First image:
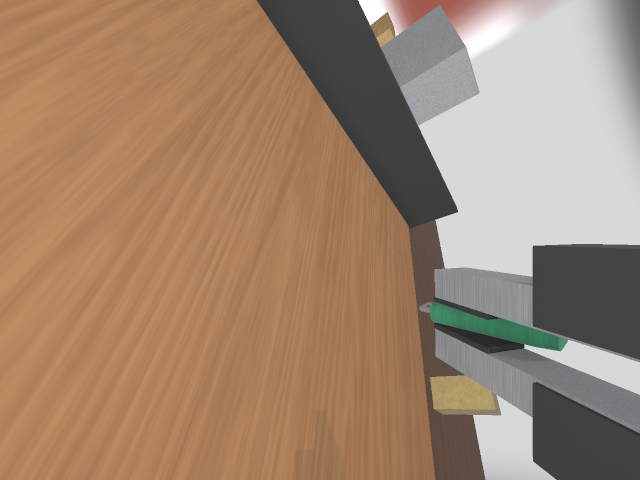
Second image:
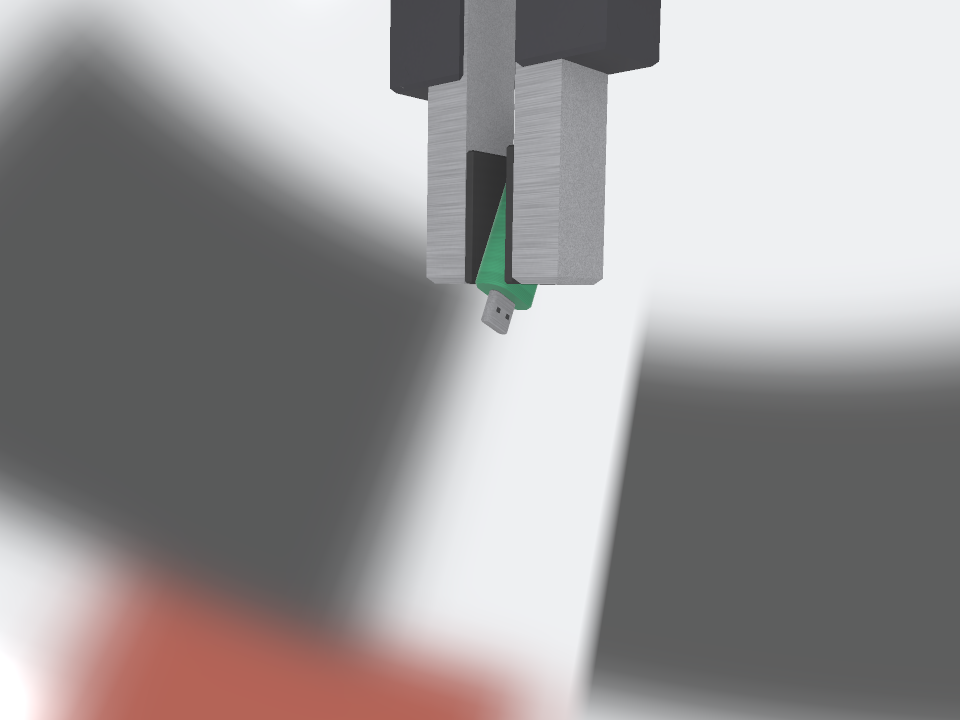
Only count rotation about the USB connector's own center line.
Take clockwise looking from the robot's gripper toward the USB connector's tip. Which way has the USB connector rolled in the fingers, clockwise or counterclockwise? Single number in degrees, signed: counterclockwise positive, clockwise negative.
6
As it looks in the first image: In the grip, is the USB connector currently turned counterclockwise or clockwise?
Counterclockwise
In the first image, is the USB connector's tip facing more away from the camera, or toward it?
Away
